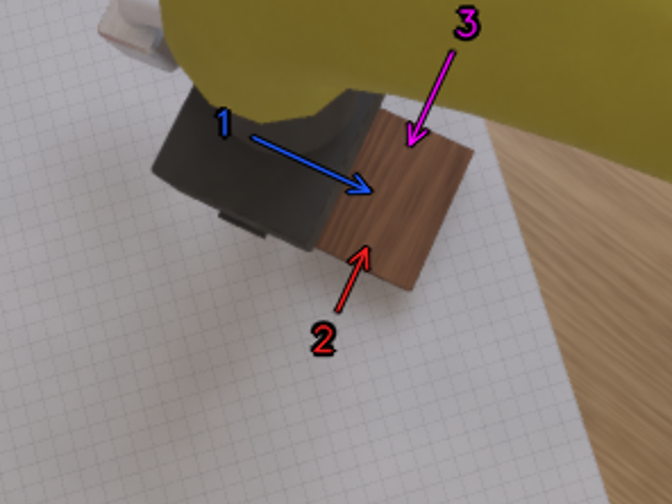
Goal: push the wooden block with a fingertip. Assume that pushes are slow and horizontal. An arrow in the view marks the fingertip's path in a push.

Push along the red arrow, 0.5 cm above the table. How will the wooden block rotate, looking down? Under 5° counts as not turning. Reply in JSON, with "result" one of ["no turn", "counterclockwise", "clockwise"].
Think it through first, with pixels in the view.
The push goes from [337, 310] to [366, 249].
In the view, it goes mostly up.
The center of mass is at [390, 199].
The push's line passes through the center of mass.
Pushing up, through the center of mass, slides it with almost no turn.
Answer: {"result": "no turn"}
